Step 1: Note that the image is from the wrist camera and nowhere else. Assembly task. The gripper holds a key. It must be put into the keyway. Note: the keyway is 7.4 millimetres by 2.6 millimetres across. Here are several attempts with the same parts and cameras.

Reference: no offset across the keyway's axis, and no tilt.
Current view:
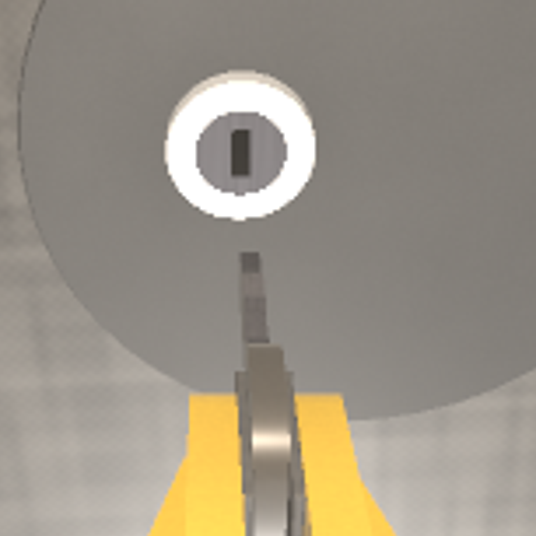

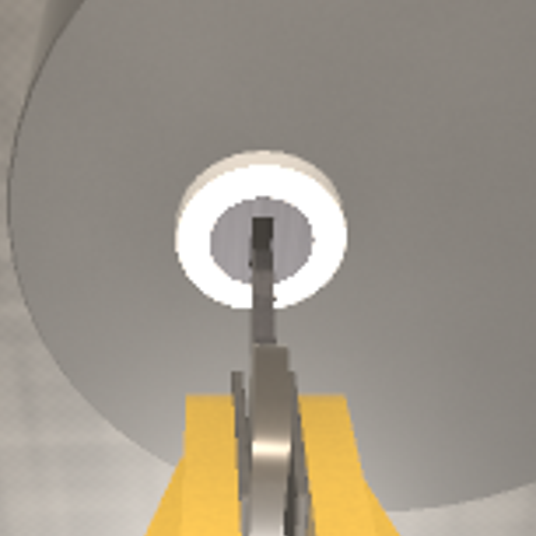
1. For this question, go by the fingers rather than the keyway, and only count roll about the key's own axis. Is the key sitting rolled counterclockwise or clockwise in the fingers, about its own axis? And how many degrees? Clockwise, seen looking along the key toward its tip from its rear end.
2.1° clockwise
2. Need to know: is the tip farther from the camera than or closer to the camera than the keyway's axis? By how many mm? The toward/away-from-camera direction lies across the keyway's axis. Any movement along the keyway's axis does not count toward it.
0 mm
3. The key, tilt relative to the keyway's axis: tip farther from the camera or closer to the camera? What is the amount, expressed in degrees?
2.8° farther
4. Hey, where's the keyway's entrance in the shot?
[261, 242]
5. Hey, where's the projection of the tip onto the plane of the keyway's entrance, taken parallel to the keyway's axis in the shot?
[260, 241]
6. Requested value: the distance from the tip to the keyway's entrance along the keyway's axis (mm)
4

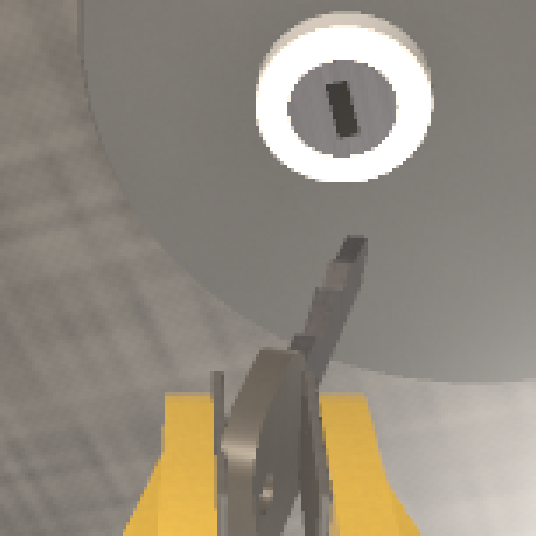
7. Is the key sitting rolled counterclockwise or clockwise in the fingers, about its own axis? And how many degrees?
6.2° counterclockwise
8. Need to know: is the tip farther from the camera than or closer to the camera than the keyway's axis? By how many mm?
12 mm farther
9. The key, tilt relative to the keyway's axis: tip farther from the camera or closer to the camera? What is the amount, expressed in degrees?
0.3° closer
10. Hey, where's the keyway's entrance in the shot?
[342, 109]
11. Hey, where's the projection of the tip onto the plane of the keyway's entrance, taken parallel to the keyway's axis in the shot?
[359, 195]
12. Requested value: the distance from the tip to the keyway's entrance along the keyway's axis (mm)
11

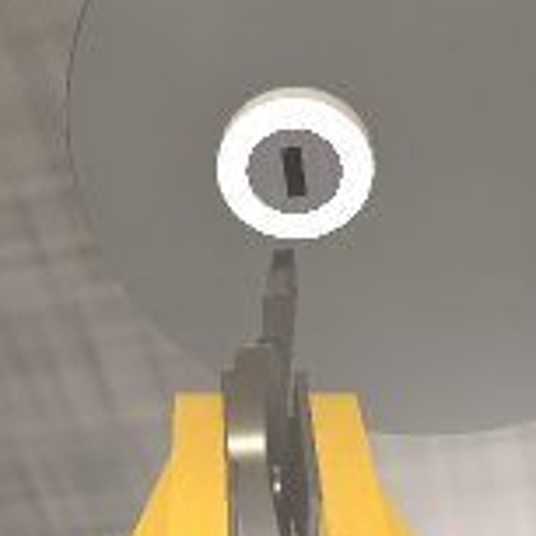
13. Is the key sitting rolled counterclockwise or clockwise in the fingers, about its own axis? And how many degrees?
10.6° counterclockwise
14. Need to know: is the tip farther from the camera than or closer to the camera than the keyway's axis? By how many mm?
0 mm
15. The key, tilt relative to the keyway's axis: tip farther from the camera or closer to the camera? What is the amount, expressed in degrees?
0.2° closer
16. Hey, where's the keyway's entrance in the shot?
[294, 172]
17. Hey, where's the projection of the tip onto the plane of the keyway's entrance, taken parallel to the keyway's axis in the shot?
[294, 172]
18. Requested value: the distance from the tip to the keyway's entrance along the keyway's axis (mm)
22

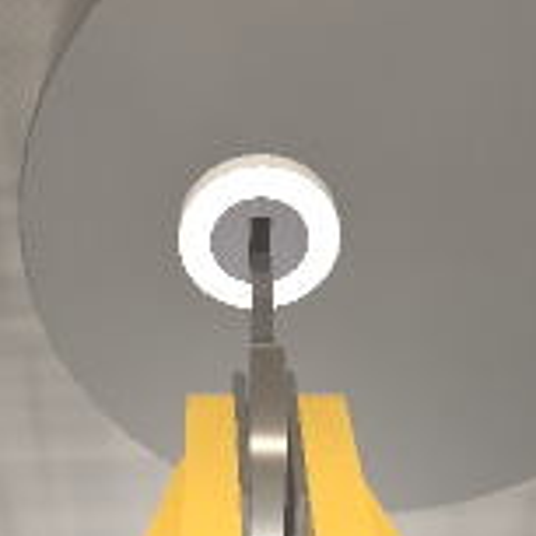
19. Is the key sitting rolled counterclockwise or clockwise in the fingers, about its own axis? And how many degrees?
0.0°
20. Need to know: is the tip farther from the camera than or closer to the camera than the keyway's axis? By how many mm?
4 mm closer
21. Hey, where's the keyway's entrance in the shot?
[259, 241]
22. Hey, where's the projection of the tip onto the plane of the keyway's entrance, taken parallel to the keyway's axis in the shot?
[256, 216]
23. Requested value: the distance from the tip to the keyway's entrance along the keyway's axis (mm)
11

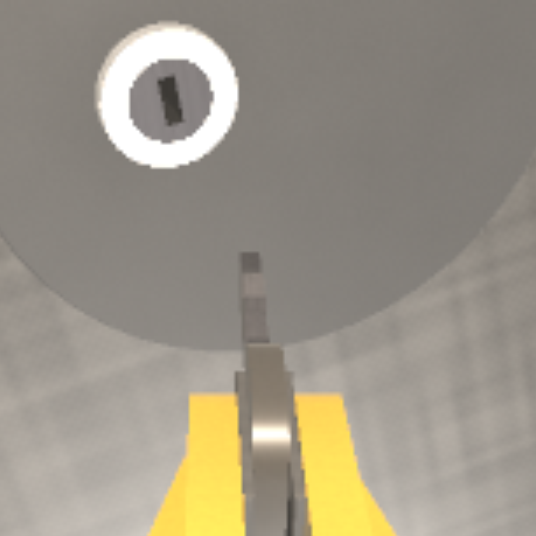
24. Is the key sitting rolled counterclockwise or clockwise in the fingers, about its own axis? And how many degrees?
0.0°
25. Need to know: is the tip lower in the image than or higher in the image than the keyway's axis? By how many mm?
6 mm lower
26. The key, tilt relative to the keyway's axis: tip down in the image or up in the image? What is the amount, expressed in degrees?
4.9° up
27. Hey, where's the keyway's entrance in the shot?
[170, 100]
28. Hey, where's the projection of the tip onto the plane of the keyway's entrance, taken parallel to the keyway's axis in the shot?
[163, 137]
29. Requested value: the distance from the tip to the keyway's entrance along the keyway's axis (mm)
44

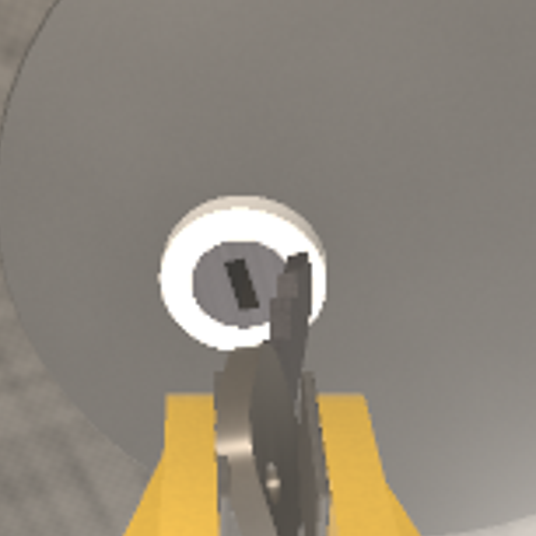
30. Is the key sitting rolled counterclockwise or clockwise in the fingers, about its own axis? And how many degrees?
16.9° counterclockwise
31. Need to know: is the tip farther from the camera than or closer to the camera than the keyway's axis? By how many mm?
6 mm closer
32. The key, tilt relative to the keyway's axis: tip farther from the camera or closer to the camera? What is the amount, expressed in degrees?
1.2° closer
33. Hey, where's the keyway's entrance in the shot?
[242, 284]
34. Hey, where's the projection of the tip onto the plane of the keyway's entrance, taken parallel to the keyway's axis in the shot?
[301, 248]
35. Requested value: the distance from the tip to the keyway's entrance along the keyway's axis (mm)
3

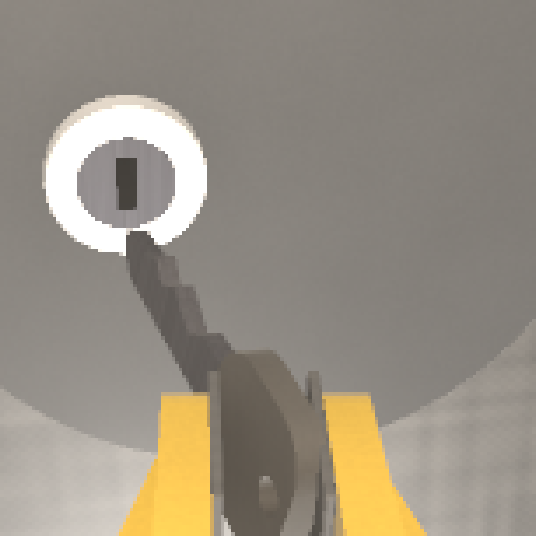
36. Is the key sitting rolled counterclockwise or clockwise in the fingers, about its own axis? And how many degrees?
12.1° clockwise
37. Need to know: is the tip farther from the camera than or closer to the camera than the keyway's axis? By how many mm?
1 mm closer
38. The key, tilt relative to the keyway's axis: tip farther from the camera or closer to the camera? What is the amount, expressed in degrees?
10.6° closer
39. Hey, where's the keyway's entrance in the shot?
[126, 183]
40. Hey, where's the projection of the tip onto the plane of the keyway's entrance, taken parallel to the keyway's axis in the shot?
[126, 174]
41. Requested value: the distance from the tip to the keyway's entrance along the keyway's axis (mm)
16
